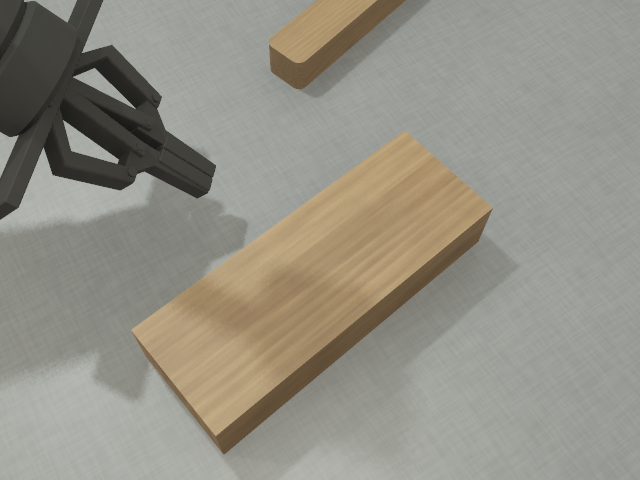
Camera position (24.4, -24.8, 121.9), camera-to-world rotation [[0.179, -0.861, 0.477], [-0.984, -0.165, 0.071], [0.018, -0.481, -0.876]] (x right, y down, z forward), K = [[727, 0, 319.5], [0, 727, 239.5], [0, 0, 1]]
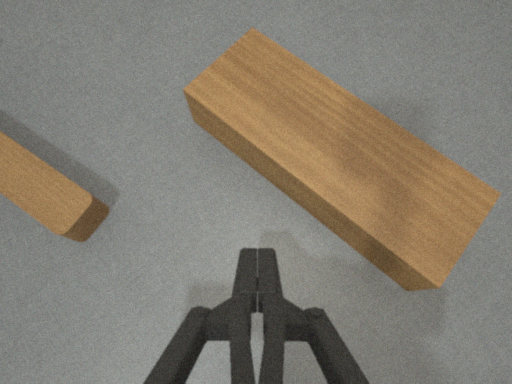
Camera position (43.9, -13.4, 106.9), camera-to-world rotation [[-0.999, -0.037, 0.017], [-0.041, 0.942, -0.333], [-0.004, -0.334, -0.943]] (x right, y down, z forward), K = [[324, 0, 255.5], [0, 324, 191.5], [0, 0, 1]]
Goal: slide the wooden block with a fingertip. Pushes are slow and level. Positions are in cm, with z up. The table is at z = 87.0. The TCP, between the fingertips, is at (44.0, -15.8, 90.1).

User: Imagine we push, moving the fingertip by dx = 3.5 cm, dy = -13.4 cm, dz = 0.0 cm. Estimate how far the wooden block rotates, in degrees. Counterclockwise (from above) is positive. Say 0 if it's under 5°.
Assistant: -19

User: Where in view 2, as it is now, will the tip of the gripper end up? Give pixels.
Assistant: (211, 48)

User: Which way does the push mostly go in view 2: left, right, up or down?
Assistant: up
